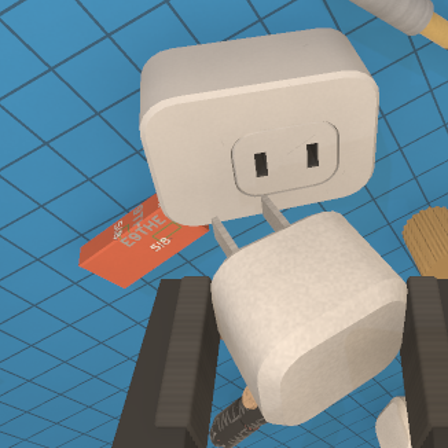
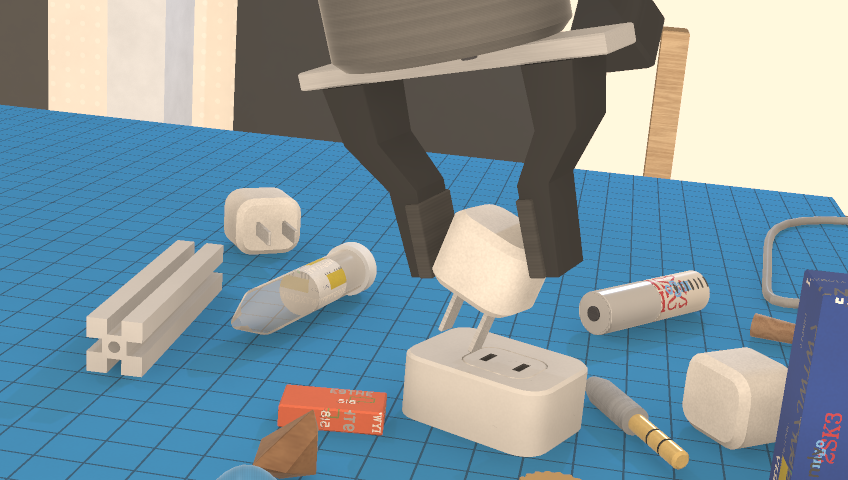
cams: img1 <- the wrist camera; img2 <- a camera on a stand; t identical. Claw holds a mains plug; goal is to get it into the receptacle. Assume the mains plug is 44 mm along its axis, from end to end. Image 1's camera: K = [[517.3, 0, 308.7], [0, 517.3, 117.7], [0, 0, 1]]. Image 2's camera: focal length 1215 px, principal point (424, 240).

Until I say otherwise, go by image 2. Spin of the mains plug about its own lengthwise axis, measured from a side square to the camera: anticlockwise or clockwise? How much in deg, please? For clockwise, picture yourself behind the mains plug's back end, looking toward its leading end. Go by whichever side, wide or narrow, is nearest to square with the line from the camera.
24° clockwise
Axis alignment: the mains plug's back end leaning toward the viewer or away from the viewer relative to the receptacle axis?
toward
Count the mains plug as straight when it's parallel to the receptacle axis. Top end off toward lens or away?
toward
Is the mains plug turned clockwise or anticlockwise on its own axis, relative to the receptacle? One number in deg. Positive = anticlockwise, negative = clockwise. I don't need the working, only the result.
0
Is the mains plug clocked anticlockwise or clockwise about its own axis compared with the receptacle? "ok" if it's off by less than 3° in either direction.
ok
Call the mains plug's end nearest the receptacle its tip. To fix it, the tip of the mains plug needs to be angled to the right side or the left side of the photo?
It needs to be angled to the right side.
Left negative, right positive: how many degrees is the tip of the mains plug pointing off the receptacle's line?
-17°
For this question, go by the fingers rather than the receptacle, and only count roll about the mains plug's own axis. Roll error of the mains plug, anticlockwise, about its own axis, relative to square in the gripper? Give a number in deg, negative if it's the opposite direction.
+2
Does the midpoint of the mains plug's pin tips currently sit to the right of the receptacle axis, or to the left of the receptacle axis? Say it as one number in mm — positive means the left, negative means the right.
+15.7
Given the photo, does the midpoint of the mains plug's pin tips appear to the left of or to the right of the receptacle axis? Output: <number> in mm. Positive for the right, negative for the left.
-15.7
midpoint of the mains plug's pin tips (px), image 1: (240, 215)
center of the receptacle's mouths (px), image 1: (287, 160)
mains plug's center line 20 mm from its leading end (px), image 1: (281, 272)
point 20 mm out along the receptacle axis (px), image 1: (306, 221)
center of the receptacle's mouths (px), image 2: (504, 362)
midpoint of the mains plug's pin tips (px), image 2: (459, 339)
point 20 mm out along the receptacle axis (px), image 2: (510, 305)
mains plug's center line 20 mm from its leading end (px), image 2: (481, 288)
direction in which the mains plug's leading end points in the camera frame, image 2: [-0.35, 0.85, 0.39]
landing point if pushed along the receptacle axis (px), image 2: (457, 358)
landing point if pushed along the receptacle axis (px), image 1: (236, 195)
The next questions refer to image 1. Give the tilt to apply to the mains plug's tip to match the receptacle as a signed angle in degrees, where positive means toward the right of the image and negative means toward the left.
+18°
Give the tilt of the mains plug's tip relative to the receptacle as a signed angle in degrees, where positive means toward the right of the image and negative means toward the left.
-18°
